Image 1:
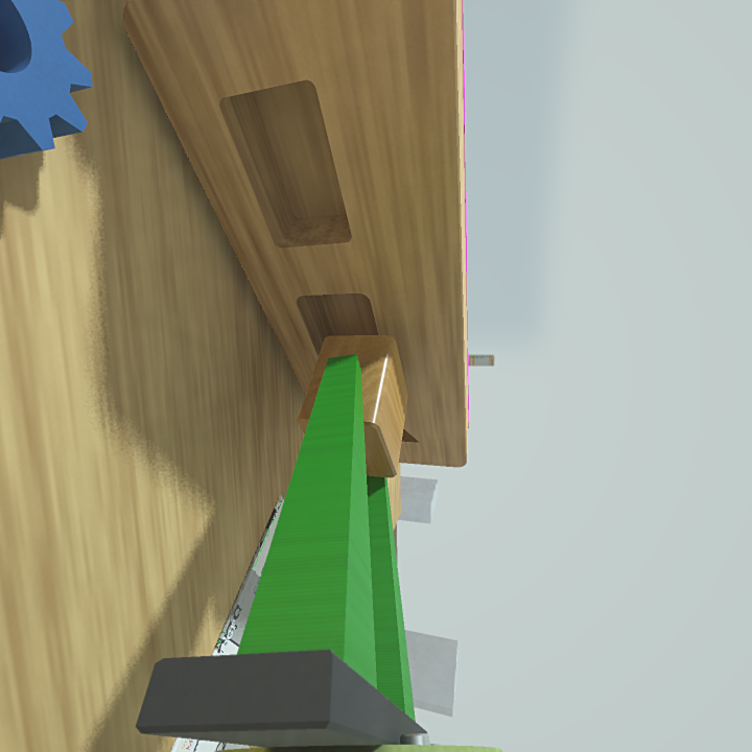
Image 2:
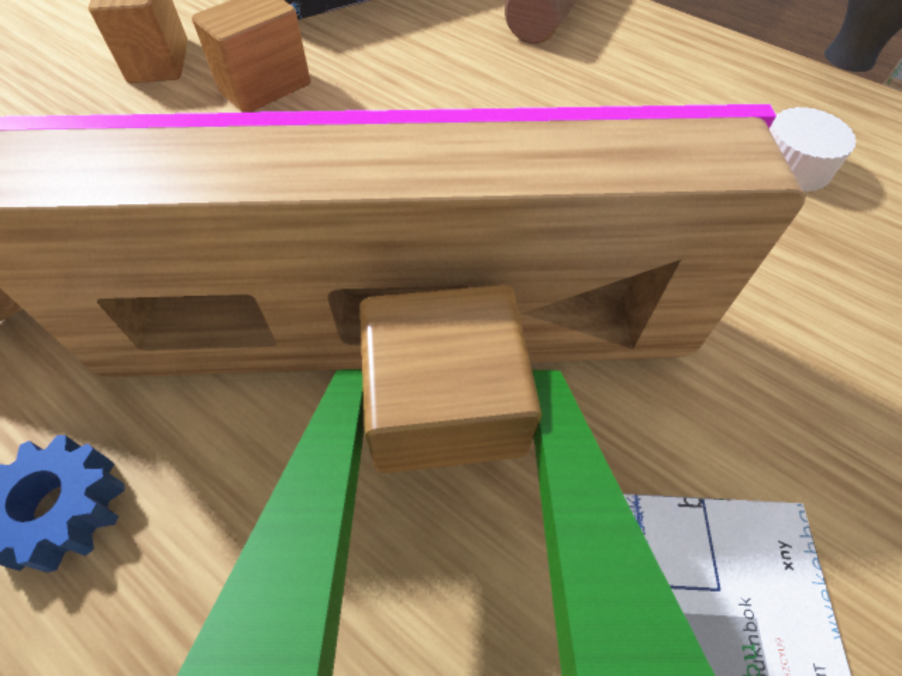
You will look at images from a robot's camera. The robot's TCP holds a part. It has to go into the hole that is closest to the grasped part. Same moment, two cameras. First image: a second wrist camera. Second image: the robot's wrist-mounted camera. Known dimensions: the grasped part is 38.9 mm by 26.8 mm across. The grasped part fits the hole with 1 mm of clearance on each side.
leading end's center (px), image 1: (369, 368)
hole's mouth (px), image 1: (343, 337)
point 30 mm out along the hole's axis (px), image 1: (322, 396)
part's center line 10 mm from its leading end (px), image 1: (364, 389)
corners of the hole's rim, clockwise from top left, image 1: (293, 296), (368, 292), (387, 372), (324, 371)
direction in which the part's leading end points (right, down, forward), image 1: [0.18, -0.79, 0.58]
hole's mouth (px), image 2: (405, 317)
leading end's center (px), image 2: (437, 319)
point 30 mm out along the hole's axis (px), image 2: (404, 412)
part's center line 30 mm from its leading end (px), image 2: (451, 421)
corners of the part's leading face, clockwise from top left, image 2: (362, 297), (510, 283), (502, 337), (373, 350)
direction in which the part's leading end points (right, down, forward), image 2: [-0.13, -0.83, 0.54]
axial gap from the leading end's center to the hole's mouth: 8 mm
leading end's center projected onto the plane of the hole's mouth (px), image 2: (437, 295)
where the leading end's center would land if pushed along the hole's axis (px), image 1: (373, 354)
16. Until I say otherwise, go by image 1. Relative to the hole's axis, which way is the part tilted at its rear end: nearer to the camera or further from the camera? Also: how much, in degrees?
further, 4 degrees
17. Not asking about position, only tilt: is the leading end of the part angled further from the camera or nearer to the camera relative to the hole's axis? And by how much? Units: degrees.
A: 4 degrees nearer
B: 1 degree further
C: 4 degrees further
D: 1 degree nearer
A
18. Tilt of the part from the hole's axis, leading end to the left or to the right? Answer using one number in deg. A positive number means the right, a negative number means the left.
-2
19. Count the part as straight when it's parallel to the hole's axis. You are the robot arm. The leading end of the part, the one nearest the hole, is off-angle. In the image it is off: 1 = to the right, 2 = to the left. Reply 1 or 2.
2
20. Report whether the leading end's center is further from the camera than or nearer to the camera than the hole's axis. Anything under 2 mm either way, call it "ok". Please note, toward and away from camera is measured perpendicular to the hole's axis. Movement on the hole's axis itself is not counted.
further
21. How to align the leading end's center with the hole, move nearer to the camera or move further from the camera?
nearer
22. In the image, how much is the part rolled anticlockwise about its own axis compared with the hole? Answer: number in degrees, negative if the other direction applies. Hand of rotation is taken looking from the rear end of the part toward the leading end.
0
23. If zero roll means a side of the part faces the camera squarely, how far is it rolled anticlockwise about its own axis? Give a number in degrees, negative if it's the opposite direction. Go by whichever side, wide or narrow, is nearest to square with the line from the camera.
20
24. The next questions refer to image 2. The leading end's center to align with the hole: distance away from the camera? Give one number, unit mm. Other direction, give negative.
10
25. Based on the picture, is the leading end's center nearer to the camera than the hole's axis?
yes
